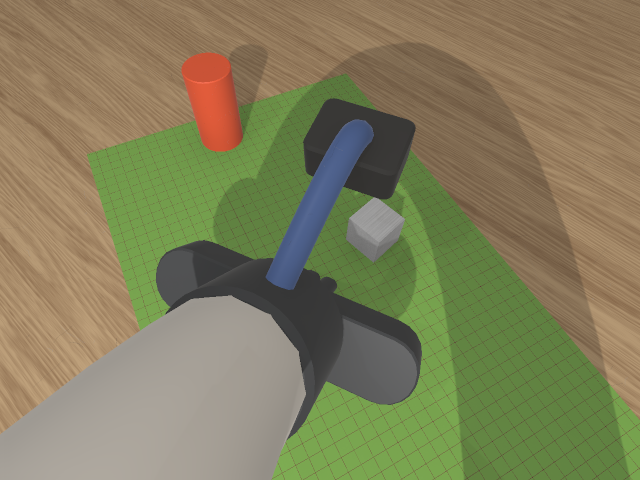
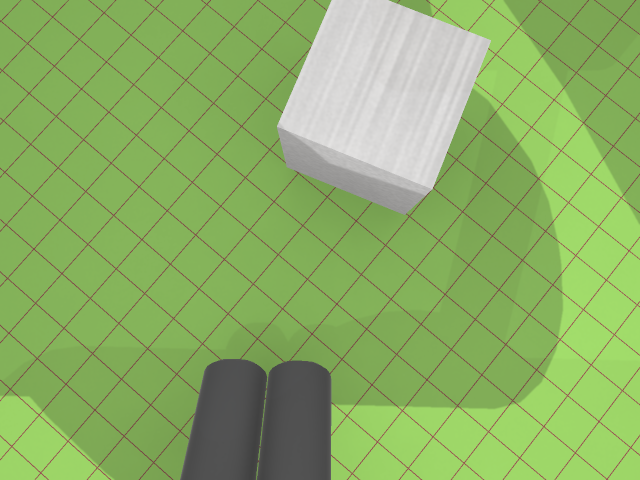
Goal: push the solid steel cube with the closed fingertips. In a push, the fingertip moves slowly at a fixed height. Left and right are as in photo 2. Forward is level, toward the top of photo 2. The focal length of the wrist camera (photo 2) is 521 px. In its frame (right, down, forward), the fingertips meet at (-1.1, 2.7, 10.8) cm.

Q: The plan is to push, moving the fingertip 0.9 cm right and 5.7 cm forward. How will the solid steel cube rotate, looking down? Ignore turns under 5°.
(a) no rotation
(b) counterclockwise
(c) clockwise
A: c
